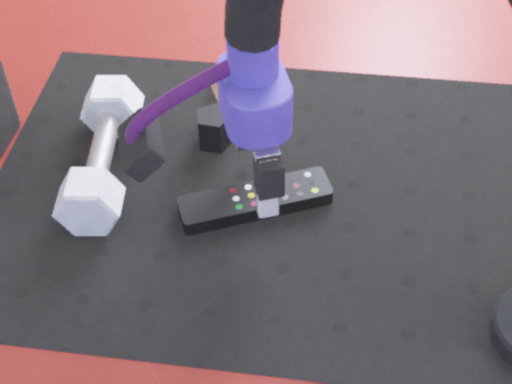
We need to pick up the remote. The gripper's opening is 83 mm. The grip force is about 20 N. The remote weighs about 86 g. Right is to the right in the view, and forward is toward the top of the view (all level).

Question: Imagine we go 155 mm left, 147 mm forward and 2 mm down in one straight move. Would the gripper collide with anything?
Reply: Yes
